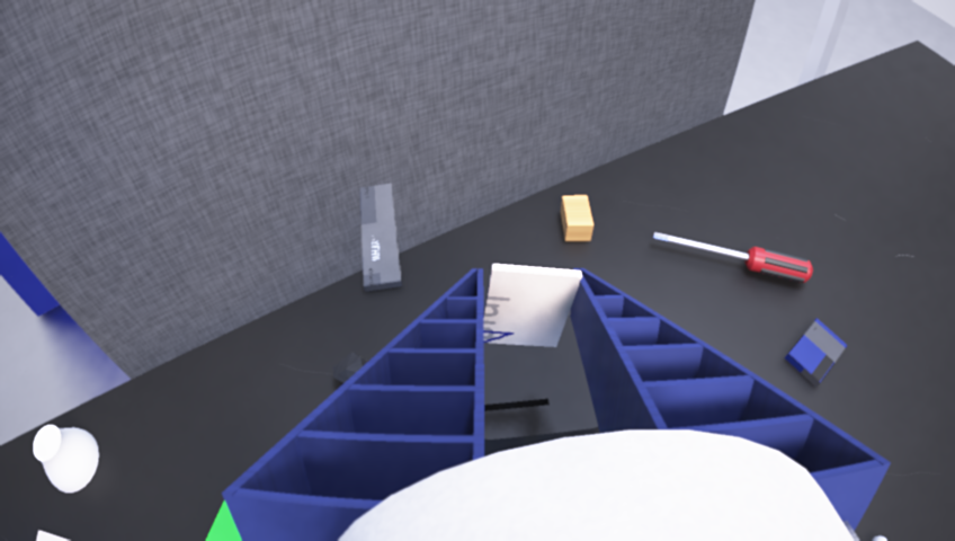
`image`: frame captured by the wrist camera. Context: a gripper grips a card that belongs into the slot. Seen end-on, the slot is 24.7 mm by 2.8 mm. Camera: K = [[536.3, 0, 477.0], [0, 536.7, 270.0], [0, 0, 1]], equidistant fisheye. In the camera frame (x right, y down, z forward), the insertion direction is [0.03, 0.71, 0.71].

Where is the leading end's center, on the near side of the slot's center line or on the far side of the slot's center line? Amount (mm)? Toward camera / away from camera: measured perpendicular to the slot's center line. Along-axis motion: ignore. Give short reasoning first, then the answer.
Leading end at (518, 342), slot at (515, 405)
Gap along the axis ≈ 36.0 mm
Pushed straight in, it lands at (514, 402)
Its miss has a component of 2.6 px to the far side
Scale that way ≈ 2.36 px/mm
Offset = 2.6 / 2.36 = 1.1 mm
Final answer: Far side, 1.1 mm
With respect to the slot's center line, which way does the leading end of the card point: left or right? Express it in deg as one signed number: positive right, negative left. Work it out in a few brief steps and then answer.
Leading end at (518, 342)
30 mm back along its center line: (536, 275)
If it were straight, that would be at (521, 274)
The difference has a component of 15.4 px right
At about 3.74 px/mm, that's 15.4 / 3.74 = 4.1 mm
Its tail end leans asin(4.1 / 30) = 8° that way, so its leading end points left
Final answer: -8
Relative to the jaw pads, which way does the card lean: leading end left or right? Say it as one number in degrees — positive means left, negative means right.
+7
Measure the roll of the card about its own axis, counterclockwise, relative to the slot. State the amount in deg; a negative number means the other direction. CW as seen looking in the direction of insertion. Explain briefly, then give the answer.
Across its leading end, its midline runs from (479, 339) to (555, 344)
Matched to the slot, that would run from (479, 342) to (555, 342)
So it's rolled about 5° clockwise
Final answer: -5
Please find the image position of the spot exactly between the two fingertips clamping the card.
(527, 293)
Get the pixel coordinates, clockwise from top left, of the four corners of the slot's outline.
(480, 404), (548, 398), (549, 404), (481, 411)
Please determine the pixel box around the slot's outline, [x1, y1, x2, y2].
[480, 398, 549, 411]
